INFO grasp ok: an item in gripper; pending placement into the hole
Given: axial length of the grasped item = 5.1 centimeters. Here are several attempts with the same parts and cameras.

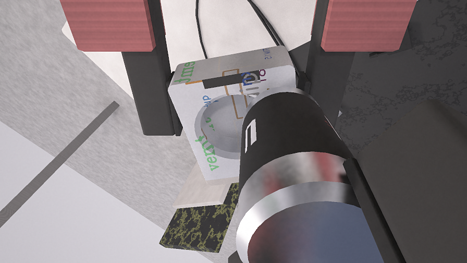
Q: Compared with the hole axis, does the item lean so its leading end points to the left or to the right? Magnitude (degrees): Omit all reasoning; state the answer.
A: 1 deg right
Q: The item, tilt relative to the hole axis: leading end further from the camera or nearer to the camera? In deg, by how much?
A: 14 deg further
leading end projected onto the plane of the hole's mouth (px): (279, 114)

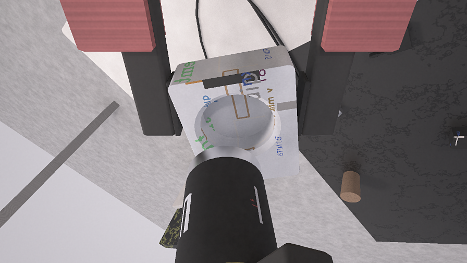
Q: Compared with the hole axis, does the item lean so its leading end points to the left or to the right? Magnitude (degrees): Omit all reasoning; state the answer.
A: 3 deg left
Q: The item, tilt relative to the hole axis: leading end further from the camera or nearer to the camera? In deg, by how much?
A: 5 deg further
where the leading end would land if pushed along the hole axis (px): (225, 150)

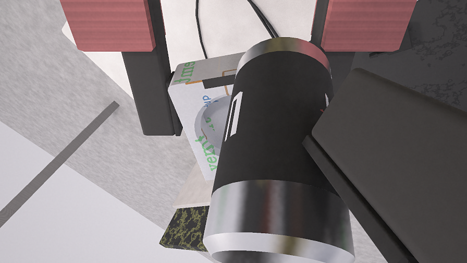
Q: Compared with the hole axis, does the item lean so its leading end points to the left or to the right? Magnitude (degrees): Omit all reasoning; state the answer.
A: 10 deg right
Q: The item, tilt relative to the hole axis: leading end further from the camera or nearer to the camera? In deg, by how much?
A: 13 deg nearer
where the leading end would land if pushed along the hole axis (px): (279, 65)
